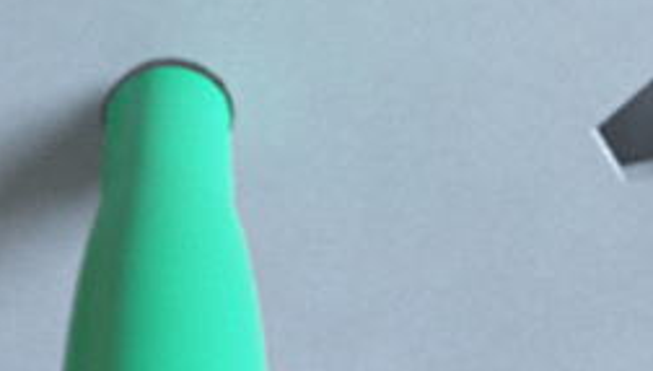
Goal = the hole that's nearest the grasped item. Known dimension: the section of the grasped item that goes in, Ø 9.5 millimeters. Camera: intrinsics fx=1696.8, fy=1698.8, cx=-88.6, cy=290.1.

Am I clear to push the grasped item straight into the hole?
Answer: Yes. It's lined up and straight, so slide it straight in.
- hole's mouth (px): (167, 116)
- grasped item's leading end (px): (167, 117)
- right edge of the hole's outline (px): (230, 116)
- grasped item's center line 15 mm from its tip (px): (165, 225)
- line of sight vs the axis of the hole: 31°
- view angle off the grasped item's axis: 31°
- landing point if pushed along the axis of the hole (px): (167, 116)
